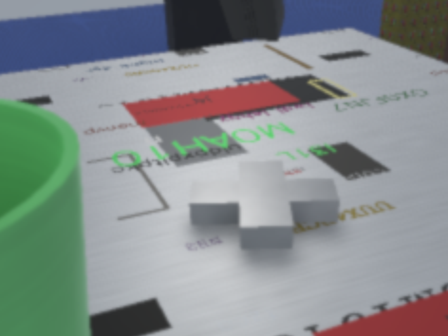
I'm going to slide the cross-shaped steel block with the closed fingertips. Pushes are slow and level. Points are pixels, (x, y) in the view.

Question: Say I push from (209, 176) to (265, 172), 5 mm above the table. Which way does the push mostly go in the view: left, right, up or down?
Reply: right

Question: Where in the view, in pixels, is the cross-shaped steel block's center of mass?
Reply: (263, 201)

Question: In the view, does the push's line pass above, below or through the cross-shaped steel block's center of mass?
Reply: Above it

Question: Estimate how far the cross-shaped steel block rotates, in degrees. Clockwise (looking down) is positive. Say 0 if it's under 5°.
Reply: 30
